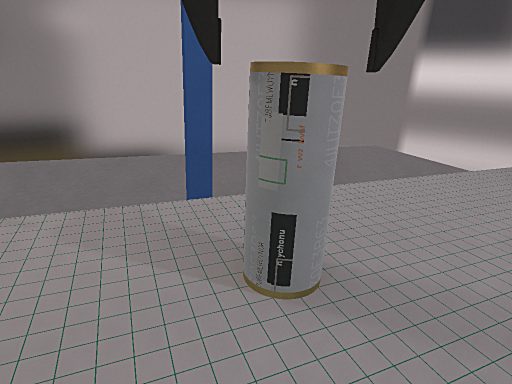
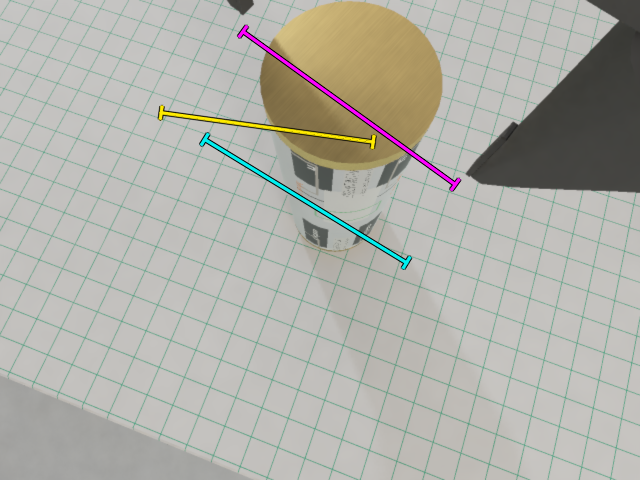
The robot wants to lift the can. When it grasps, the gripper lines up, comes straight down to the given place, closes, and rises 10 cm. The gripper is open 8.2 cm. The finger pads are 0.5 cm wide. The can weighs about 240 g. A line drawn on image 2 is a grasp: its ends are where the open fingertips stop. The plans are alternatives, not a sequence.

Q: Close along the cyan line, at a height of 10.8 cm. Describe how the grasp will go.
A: It slips out as the fingers close.

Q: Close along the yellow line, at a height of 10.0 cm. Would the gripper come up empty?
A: Yes.

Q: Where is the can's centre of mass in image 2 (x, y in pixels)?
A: [339, 169]
